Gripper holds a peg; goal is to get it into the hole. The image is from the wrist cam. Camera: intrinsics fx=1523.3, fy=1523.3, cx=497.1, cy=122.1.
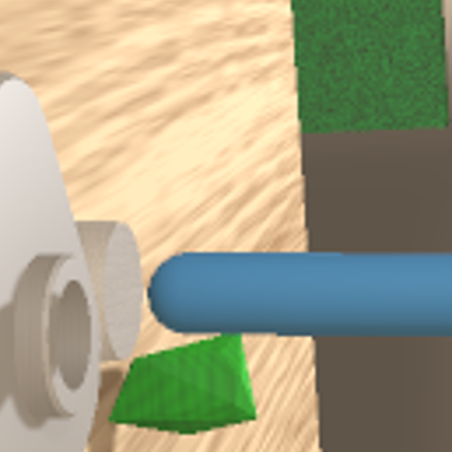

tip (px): [149, 292]
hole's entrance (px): [74, 334]
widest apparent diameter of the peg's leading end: 38 px
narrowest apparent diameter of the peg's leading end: 9 px
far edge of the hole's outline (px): [91, 333]
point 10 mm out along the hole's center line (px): [186, 330]
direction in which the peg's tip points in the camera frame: [-1.00, -0.01, 0.02]
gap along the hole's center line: 6.6 mm
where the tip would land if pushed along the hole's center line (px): [76, 295]
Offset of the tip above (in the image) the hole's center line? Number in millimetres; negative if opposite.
+3.4
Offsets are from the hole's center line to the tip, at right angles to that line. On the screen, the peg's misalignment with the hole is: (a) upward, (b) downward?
(a) upward
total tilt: 3°
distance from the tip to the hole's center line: 3.5 mm
